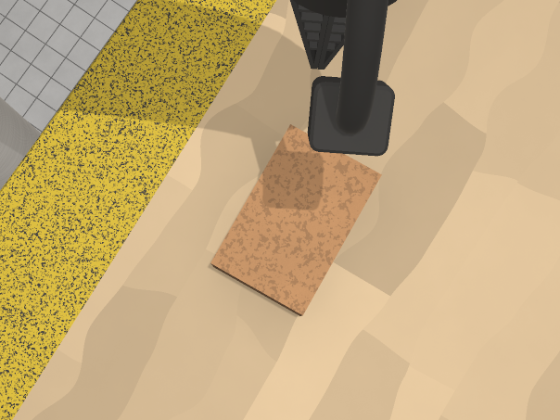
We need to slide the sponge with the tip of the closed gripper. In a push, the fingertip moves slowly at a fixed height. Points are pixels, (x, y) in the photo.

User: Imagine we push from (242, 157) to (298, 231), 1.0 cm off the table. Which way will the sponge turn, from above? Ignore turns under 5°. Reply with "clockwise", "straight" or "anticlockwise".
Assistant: straight
